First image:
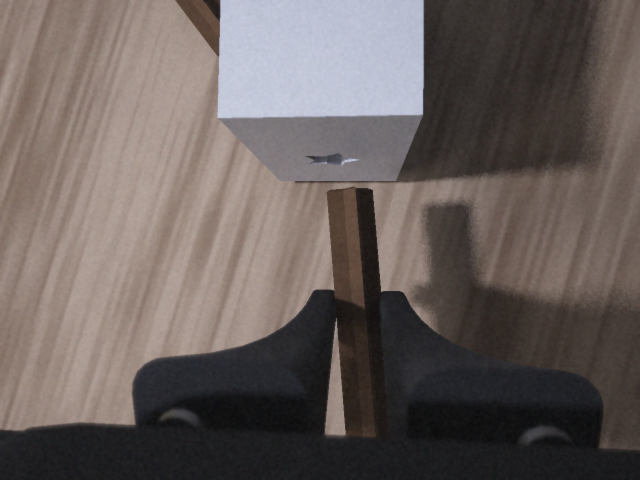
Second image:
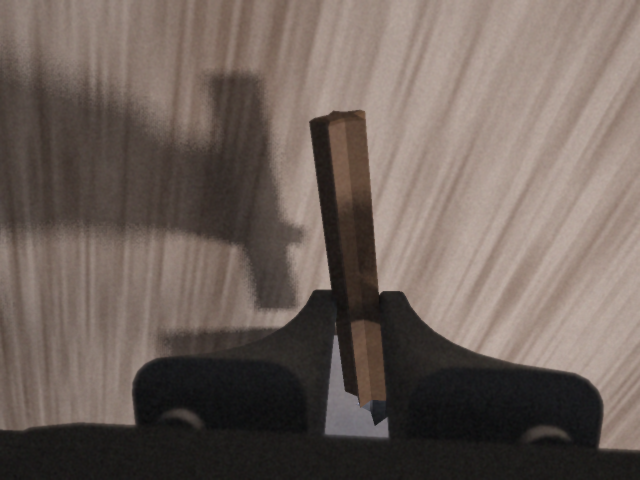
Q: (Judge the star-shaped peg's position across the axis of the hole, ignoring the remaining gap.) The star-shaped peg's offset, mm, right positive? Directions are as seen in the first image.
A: 4.3 mm
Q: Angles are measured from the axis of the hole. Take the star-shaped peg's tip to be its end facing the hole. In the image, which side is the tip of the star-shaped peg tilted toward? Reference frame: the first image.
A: Left
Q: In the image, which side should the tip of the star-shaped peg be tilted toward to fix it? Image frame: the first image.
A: Right
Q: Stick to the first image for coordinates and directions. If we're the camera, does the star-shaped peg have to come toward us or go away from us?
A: away from us
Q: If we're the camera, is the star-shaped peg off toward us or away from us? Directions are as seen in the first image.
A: toward us
